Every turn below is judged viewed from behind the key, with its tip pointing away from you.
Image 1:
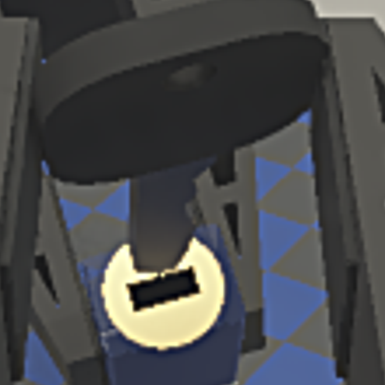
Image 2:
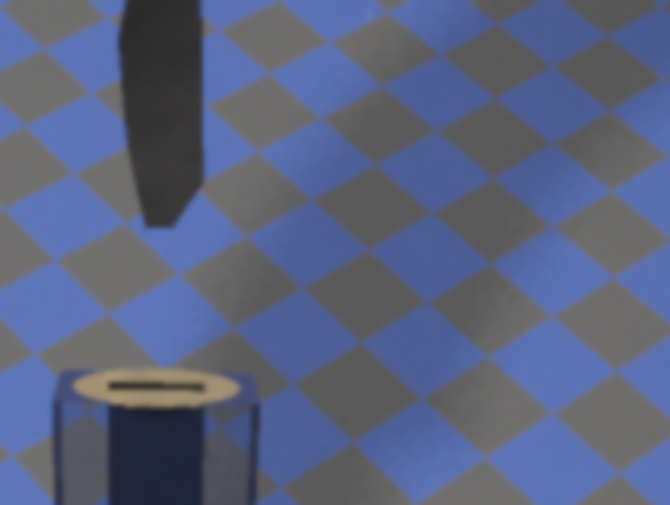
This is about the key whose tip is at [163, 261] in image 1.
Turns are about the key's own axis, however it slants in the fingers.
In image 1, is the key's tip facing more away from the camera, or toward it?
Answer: Away
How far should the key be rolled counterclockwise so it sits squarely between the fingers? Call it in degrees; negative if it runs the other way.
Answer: -17
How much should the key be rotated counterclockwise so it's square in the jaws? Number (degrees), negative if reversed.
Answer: -17
